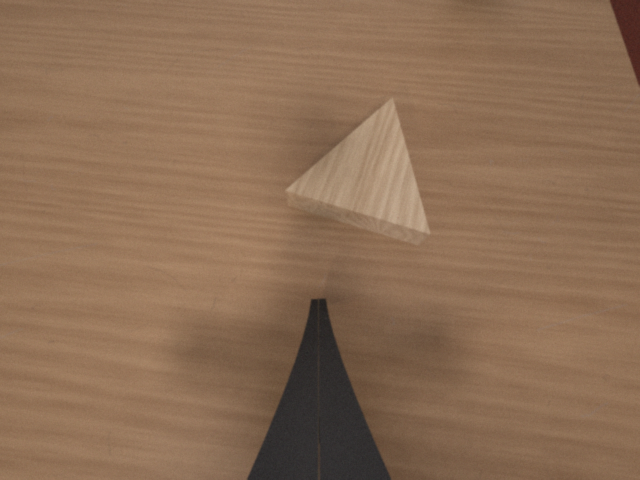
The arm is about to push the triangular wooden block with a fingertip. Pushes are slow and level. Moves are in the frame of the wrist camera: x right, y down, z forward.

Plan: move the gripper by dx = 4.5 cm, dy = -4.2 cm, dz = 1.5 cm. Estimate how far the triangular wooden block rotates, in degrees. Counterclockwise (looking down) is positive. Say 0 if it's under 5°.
16

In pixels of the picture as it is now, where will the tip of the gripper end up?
(405, 219)
